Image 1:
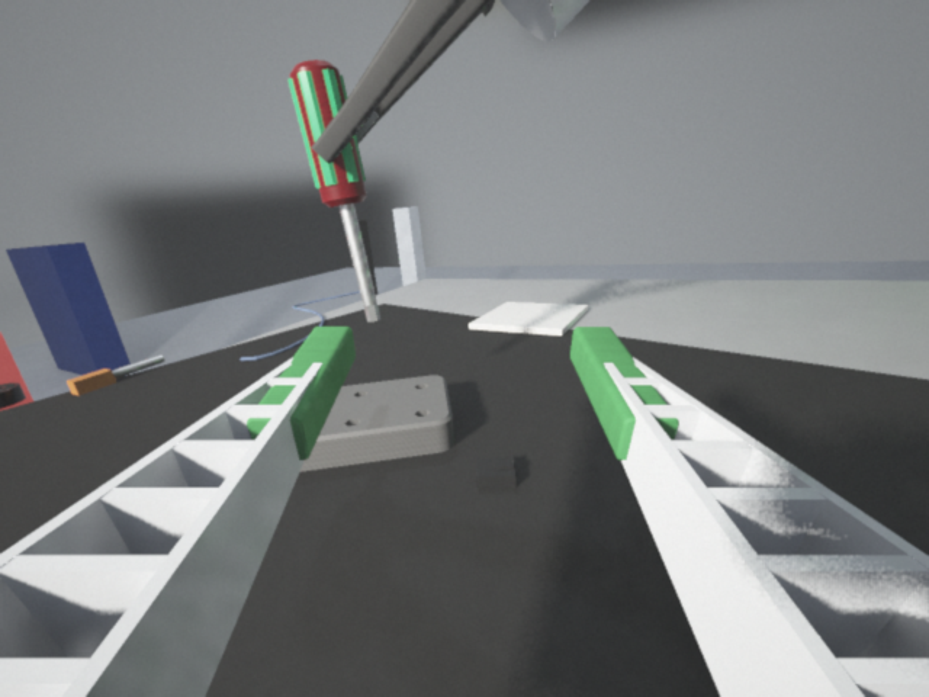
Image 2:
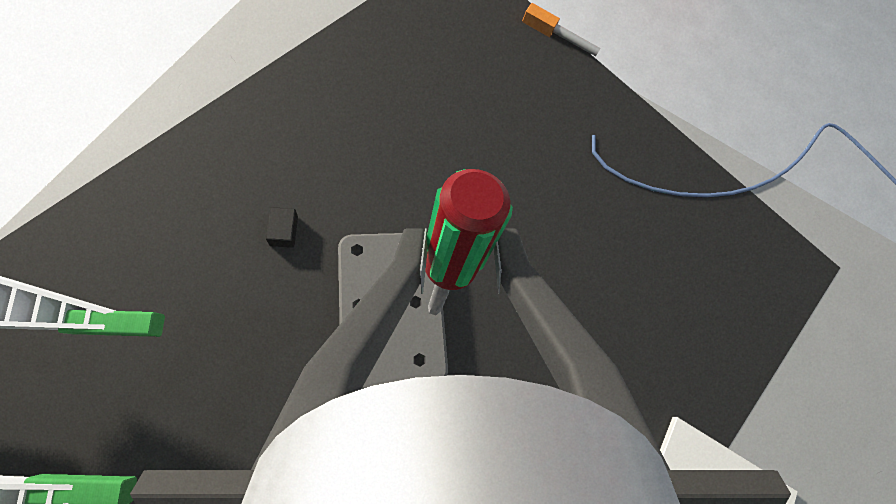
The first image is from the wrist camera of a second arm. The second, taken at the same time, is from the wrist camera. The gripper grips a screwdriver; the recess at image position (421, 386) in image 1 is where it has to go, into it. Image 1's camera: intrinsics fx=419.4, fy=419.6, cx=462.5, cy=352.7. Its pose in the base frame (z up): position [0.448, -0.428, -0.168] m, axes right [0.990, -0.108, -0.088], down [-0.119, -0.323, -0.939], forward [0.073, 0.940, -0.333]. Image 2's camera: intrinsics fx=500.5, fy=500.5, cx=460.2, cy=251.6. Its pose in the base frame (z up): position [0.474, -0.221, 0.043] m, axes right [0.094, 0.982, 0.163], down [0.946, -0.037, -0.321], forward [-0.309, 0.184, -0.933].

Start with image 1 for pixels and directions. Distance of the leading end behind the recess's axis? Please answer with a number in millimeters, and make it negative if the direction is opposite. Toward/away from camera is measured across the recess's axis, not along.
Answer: 8

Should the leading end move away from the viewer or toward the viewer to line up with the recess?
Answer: toward

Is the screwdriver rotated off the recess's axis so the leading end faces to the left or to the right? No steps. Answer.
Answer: right

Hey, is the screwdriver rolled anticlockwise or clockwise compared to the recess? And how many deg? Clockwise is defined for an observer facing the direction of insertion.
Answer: anticlockwise, 6°

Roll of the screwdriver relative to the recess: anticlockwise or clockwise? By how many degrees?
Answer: anticlockwise, 6°

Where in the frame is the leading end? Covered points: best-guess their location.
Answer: (374, 320)

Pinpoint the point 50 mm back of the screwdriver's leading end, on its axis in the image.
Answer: (353, 233)

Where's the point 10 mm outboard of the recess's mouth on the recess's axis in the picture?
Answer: (419, 371)

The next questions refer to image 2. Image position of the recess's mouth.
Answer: (419, 359)

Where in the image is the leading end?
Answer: (434, 309)

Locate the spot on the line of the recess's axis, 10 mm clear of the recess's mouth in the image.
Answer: (420, 357)

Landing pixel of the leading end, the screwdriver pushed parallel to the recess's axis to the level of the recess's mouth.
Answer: (426, 323)

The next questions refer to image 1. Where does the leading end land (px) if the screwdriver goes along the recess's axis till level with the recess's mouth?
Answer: (385, 387)

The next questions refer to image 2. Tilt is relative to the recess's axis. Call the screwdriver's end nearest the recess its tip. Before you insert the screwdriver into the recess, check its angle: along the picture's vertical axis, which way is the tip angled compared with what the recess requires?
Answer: Down

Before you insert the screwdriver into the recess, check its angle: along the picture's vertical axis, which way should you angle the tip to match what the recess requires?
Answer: Up
